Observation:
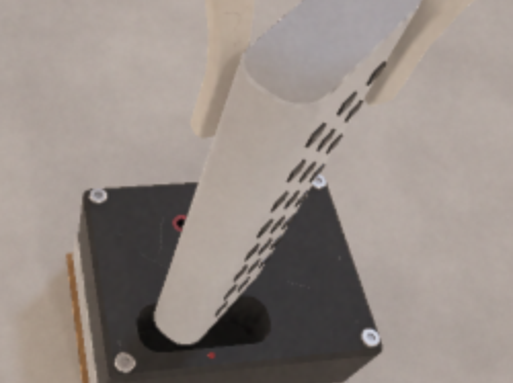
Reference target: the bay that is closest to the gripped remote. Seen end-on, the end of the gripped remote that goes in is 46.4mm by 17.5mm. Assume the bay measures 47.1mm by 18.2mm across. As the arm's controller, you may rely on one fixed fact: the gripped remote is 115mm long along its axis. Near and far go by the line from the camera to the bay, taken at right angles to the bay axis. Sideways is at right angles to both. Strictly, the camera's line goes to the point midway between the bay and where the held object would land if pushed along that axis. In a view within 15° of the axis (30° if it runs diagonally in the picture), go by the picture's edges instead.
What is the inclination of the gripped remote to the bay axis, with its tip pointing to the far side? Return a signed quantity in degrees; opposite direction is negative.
+1
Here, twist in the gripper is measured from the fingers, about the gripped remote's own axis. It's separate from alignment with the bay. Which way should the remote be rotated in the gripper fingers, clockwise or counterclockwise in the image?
Clockwise
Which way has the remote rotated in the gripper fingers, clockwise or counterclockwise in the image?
Counterclockwise
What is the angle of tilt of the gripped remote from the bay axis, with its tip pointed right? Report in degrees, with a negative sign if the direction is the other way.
+1
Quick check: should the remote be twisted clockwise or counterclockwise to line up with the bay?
clockwise
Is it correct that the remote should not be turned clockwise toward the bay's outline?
No
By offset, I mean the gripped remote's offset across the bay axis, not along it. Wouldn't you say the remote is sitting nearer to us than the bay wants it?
No
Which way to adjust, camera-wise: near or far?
Near.
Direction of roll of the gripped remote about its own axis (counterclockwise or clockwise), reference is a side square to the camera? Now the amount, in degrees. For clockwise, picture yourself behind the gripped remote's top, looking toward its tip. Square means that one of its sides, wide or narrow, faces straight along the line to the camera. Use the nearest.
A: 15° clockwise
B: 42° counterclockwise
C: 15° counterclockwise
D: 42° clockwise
A
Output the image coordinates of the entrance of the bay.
(204, 323)
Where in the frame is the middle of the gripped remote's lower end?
(209, 289)
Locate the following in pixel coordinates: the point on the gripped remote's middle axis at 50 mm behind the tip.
(247, 210)
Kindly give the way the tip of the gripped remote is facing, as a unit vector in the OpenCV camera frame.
[-0.07, 0.47, 0.88]
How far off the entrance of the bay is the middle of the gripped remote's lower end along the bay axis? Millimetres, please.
10.1 mm
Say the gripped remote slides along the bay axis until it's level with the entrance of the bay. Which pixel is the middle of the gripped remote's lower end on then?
(203, 302)
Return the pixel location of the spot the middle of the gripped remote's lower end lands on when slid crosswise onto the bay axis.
(211, 311)
